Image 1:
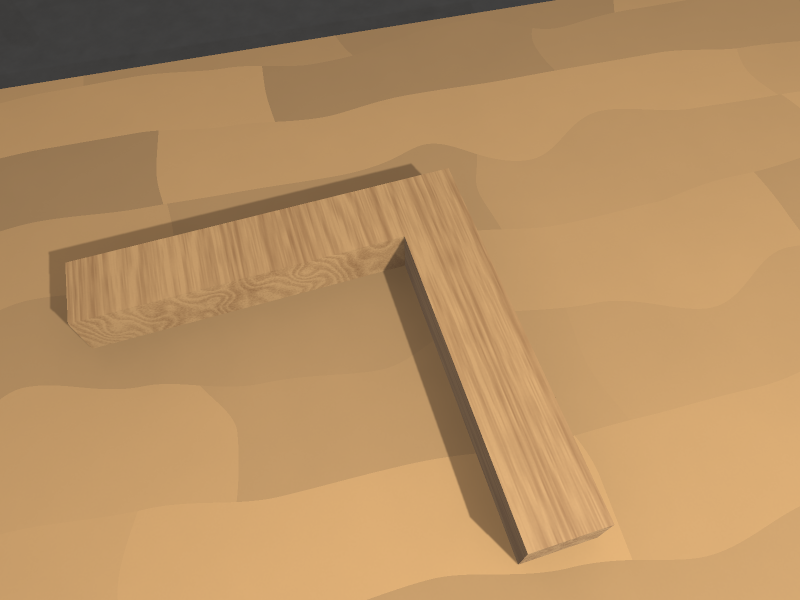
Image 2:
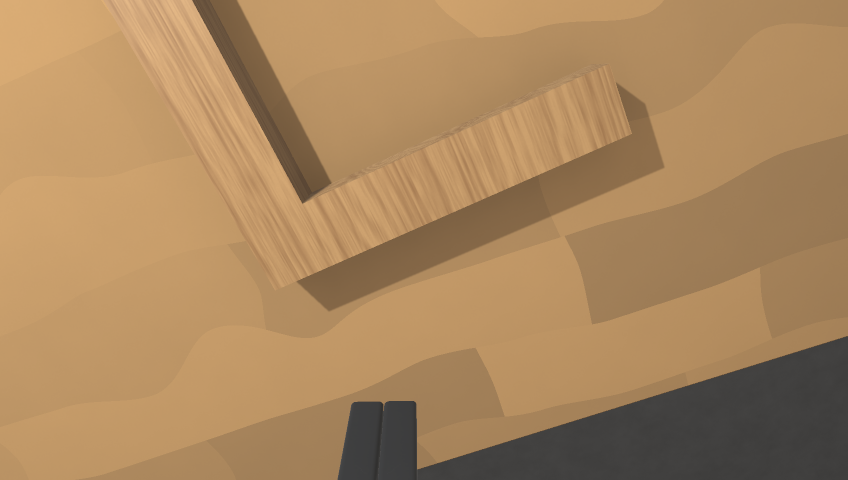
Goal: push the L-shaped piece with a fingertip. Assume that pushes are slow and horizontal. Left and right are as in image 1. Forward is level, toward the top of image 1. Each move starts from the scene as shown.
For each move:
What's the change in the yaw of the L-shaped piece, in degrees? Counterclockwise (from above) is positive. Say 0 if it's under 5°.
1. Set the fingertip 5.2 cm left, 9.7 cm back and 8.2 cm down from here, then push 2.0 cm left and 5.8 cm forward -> -22
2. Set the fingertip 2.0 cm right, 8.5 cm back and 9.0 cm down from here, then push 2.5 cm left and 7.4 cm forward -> 0
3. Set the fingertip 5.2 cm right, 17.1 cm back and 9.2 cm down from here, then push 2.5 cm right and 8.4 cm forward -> 27
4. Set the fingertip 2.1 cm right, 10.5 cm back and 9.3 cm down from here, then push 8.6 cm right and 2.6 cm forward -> 22
